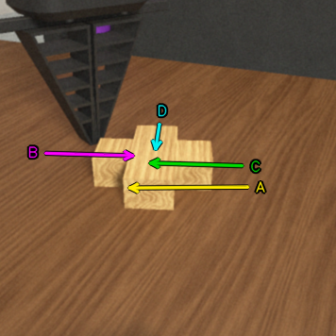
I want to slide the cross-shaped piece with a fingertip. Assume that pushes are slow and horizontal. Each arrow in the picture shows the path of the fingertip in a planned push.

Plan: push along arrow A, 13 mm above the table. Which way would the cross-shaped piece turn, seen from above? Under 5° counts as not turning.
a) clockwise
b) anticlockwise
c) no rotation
a
